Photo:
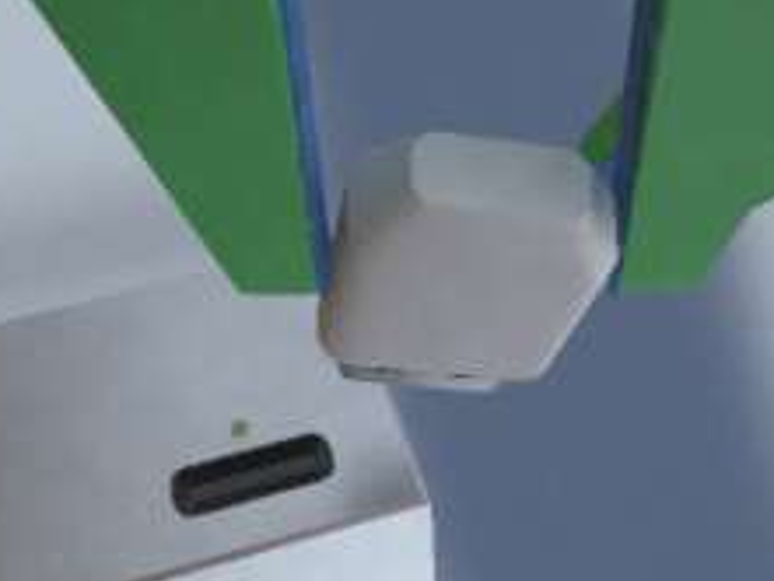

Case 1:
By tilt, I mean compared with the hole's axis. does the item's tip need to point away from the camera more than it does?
no
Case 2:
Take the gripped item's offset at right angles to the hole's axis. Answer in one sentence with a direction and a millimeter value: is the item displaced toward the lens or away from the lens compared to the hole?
It is displaced 4 mm away from the lens.
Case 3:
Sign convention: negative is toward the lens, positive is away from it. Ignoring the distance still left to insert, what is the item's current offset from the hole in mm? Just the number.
4
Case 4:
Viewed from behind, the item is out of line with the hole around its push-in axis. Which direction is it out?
Clockwise
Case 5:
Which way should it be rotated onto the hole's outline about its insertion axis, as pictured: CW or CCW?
CCW
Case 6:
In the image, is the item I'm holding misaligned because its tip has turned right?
No
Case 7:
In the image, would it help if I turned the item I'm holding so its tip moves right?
Yes
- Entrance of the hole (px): (252, 474)
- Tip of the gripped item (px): (419, 360)
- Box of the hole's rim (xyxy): [165, 428, 340, 522]
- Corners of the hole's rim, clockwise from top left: (165, 472), (324, 428), (340, 476), (177, 522)
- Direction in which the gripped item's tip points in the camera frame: [-0.24, 0.40, 0.89]
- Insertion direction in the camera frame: [-0.02, 0.58, 0.81]
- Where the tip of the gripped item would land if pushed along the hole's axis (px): (422, 420)
